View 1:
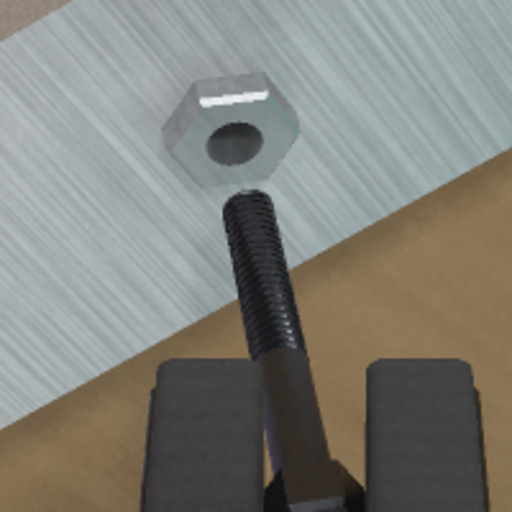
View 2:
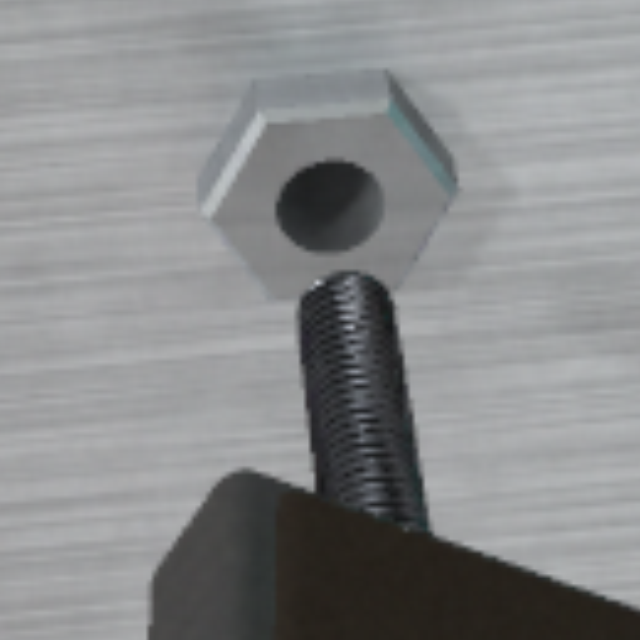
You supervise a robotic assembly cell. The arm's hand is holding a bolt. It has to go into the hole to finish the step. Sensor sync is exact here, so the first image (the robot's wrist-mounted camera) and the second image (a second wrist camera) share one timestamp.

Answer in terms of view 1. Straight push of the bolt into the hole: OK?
Yes. It's lined up and straight, so slide it straight in.
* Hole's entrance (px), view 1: (234,144)
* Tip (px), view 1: (247,207)
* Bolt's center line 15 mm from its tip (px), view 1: (282,372)
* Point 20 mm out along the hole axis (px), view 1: (278,353)
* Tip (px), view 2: (344,310)
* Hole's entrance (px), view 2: (330,207)
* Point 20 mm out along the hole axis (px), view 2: (379,548)
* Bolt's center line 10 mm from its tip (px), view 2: (369,484)
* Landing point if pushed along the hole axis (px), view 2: (330,208)
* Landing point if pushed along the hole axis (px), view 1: (234,144)
